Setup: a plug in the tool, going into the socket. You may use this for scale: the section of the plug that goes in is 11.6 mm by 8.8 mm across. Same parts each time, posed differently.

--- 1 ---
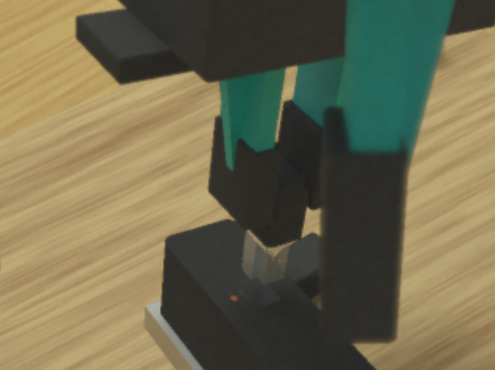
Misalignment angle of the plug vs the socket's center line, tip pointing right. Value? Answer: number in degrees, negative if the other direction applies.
0
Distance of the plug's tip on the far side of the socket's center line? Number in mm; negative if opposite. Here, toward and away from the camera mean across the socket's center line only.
0
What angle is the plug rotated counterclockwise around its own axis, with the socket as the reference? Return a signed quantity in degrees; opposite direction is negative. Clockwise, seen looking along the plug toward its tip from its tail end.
0
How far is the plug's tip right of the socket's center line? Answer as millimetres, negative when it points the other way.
0
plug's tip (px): (262, 269)
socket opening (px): (259, 290)
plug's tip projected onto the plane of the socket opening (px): (259, 290)

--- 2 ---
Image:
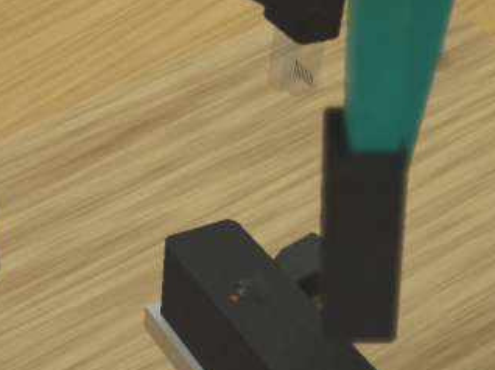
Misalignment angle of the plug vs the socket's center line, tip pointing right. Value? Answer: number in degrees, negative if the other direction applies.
0
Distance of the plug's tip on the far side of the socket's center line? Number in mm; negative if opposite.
0
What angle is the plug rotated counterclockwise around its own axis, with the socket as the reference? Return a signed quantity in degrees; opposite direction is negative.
0
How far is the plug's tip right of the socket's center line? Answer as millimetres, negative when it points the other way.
0
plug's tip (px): (291, 84)
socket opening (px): (259, 290)
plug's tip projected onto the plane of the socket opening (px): (259, 289)

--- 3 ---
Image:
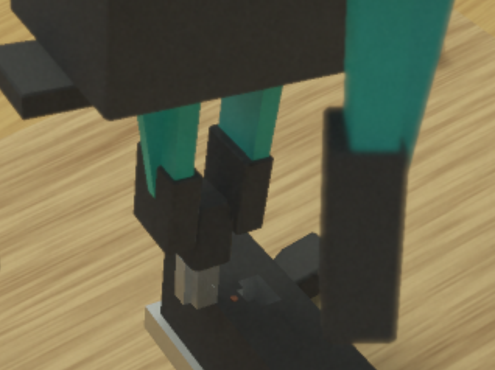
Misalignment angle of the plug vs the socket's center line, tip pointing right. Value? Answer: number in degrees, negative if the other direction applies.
2
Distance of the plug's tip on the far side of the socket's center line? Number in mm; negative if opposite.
-6
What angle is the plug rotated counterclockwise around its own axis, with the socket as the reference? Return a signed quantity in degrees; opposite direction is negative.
0
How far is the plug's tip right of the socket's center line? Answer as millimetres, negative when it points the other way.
-18
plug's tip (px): (196, 294)
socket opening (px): (259, 290)
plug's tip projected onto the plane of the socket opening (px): (196, 296)
